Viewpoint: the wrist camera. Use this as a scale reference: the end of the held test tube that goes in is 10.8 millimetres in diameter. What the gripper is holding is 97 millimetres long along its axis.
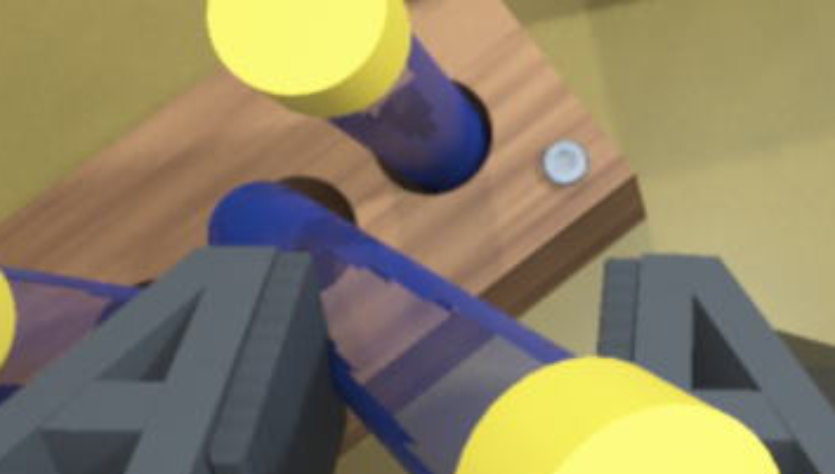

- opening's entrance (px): (296, 236)
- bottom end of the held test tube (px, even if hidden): (259, 230)
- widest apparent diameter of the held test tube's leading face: 97 px
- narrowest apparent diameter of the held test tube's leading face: 89 px
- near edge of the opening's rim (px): (353, 257)
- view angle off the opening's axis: 17 degrees
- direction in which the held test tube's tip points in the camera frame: [-0.48, -0.04, 0.87]
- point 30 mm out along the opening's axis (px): (200, 202)
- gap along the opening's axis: 6 mm
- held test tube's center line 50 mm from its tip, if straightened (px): (39, 154)
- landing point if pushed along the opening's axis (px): (275, 235)
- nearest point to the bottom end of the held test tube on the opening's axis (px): (281, 231)
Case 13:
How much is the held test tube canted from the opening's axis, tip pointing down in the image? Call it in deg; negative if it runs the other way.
-4
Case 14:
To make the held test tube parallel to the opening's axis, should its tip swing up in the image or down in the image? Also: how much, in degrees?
down, 4 degrees
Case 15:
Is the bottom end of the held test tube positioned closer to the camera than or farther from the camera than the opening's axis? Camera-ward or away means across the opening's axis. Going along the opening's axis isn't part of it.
farther
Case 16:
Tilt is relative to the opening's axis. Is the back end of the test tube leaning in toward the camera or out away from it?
toward
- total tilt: 31 degrees
